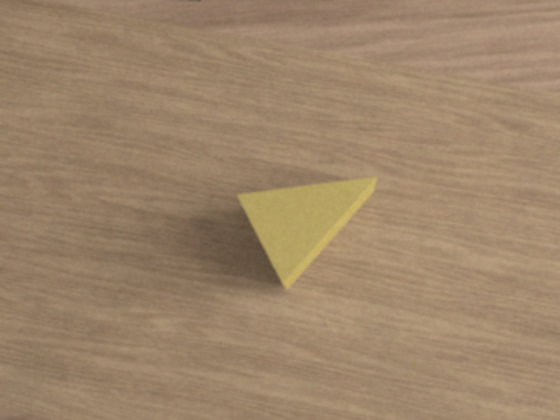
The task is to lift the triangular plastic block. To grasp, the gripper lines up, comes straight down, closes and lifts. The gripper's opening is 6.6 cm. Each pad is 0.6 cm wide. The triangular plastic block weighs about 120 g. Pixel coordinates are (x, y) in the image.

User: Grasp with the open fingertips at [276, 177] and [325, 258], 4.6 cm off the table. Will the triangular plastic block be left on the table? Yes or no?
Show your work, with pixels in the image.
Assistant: Way in: clear.
Between the pads: nothing. They close 0.4 cm short of it.
Answer: Yes
